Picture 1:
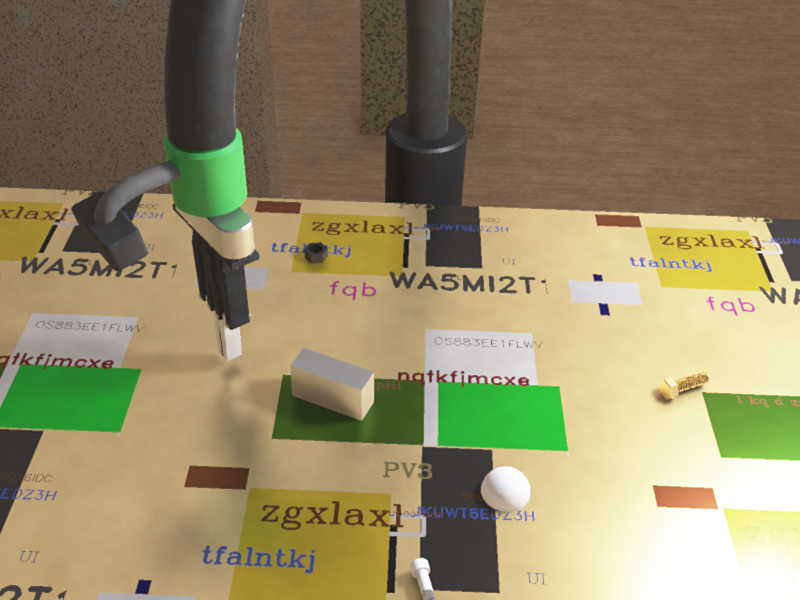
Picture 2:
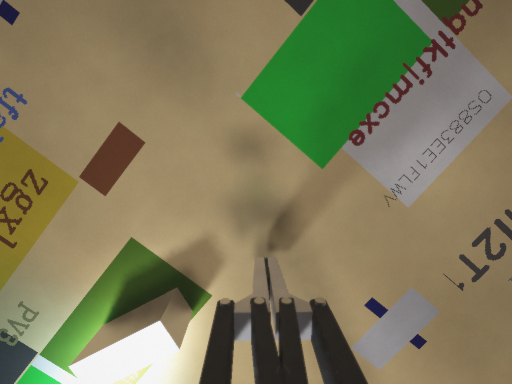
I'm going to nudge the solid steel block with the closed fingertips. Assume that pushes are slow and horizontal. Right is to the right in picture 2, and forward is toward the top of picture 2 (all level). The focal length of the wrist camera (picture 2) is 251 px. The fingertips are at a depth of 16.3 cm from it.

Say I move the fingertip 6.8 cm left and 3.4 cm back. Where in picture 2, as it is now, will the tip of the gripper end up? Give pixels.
(162, 315)

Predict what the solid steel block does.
It slides along with almost no turn.

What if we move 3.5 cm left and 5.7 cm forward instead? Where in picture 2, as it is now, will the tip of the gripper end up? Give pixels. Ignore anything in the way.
(208, 180)
